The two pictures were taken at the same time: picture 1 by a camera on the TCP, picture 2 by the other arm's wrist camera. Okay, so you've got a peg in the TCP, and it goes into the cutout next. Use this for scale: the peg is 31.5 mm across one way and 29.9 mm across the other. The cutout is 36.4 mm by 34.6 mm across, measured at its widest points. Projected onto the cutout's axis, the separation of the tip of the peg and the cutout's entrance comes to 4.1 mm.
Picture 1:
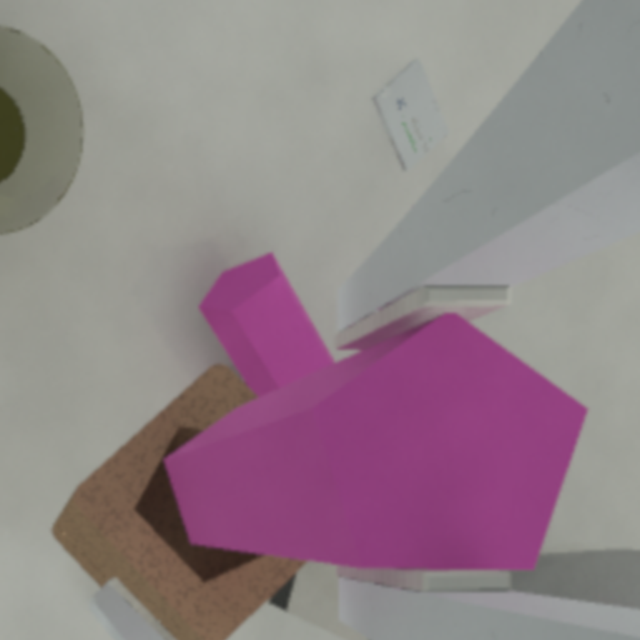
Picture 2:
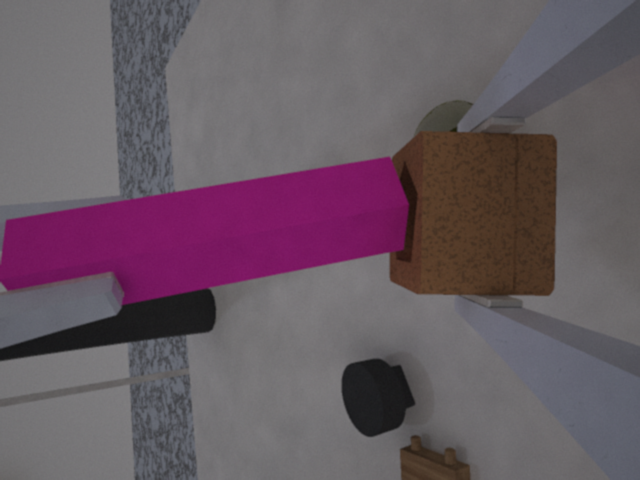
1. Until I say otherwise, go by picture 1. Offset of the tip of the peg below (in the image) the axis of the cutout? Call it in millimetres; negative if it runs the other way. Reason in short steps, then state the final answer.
Tip at (235, 483), cutout at (217, 500)
Gap along the axis ≈ 4.1 mm
Pushed straight in, it lands at (230, 487)
Its miss has a component of 13.5 px up in the image
Scale that way ≈ 4.34 px/mm
Offset = 13.5 / 4.34 = 3.1 mm
Final answer: -3.1

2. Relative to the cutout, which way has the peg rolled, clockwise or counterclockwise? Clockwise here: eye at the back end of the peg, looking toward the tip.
clockwise

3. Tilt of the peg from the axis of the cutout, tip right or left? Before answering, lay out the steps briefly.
Tip at (235, 483)
50 mm back along its center line: (294, 474)
If it were straight, that would be at (316, 417)
The difference has a component of 22.2 px left
At about 5.57 px/mm, that's 22.2 / 5.57 = 4.0 mm
Its back end leans asin(4.0 / 50) = 5° that way, so its tip points right
Final answer: right

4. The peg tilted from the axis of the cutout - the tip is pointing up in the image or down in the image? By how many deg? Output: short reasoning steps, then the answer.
Tip at (235, 483)
50 mm back along its center line: (294, 474)
If it were straight, that would be at (316, 417)
The difference has a component of 56.3 px down in the image
At about 5.48 px/mm, that's 56.3 / 5.48 = 10.3 mm
Its back end leans asin(10.3 / 50) = 12° that way, so its tip points up in the image
Final answer: up, 12 degrees
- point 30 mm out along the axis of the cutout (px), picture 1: (258, 467)
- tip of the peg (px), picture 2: (391, 203)
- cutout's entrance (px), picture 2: (403, 216)
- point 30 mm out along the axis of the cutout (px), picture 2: (316, 214)
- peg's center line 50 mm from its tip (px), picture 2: (247, 229)
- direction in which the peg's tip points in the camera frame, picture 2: [0.97, -0.18, 0.14]
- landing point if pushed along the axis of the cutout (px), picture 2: (403, 203)

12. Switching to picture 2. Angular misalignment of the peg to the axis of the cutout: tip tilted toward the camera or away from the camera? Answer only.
away

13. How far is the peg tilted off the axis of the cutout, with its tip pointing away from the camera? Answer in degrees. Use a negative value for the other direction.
+6
